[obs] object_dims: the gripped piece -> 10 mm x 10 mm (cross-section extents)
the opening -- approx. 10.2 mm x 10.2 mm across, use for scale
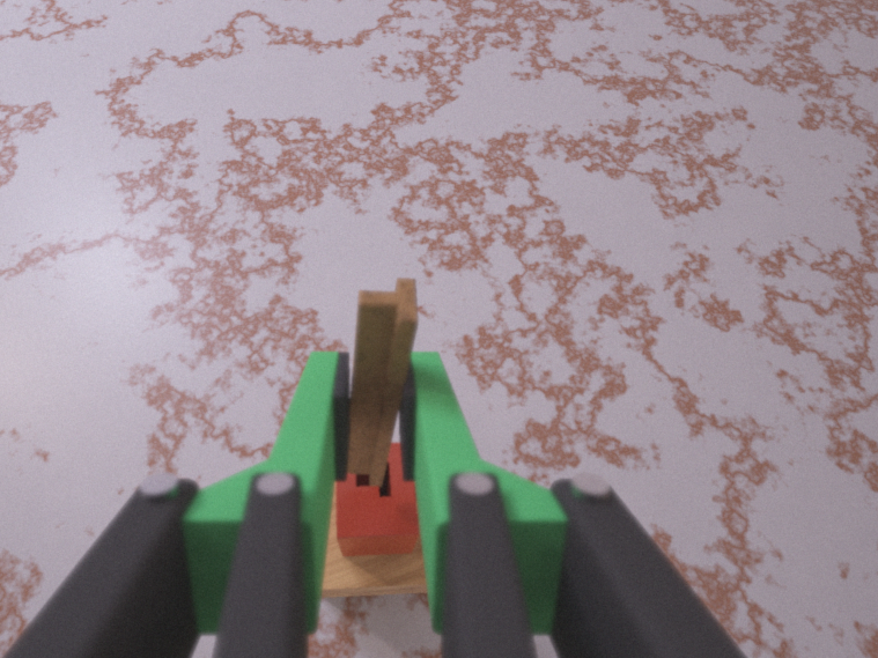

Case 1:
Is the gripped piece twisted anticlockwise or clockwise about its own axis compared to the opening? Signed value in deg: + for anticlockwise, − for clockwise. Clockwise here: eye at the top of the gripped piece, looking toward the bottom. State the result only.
-3
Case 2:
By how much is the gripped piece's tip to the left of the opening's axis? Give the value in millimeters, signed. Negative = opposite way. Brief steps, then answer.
Bottom at (363, 468), opening at (373, 479)
Gap along the axis ≈ 13.1 mm
Pushed straight in, it lands at (363, 481)
Its miss has a component of 9.1 px to the left
Scale that way ≈ 3.4 px/mm
Offset = 9.1 / 3.4 = 2.7 mm
Answer: +2.7
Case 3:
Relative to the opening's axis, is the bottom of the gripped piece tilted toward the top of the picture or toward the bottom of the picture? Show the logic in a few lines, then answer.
Bottom at (363, 468)
50 mm back along its center line: (377, 369)
If it were straight, that would be at (358, 397)
The difference has a component of 29.8 px toward the top of the picture
At about 4.6 px/mm, that's 29.8 / 4.6 = 6.5 mm
Its top leans asin(6.5 / 50) = 7° that way, so its bottom points toward the bottom of the picture
Answer: Down
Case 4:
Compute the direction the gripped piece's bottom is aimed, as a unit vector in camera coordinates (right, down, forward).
[-0.08, 0.60, 0.79]
